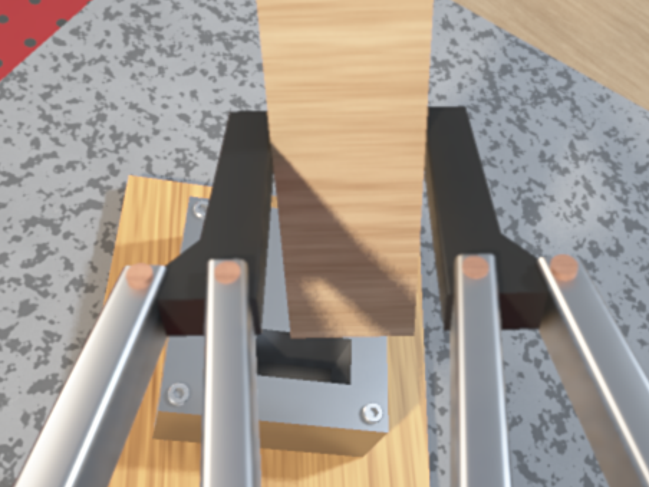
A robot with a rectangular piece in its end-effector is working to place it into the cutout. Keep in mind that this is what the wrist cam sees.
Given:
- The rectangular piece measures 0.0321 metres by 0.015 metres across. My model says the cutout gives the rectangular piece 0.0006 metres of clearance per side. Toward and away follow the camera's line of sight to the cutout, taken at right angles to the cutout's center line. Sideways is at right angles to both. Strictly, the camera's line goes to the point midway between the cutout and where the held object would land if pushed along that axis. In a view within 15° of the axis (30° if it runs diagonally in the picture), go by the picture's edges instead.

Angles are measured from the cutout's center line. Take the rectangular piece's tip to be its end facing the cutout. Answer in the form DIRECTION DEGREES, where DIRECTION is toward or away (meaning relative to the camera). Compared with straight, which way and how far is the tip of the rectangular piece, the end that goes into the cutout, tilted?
toward 5.7
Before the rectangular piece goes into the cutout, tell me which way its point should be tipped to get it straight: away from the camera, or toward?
Away
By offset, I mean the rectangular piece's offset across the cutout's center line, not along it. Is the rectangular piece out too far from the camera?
No
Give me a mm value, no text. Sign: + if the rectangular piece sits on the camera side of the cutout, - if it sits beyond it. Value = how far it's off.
11.2
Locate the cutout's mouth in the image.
(303, 356)
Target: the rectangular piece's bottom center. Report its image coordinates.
(352, 316)
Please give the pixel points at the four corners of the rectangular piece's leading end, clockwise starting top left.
(297, 298), (406, 296), (409, 334), (295, 337)
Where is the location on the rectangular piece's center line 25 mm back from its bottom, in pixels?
(350, 253)
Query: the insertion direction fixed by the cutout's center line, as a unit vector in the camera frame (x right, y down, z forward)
[-0.23, 0.56, 0.79]
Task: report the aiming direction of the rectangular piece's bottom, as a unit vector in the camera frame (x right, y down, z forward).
[0.03, 0.76, 0.65]
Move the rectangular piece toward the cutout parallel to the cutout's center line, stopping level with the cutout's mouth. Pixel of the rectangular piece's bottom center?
(302, 393)
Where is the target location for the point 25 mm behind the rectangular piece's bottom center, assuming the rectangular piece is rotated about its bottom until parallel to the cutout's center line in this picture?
(377, 276)
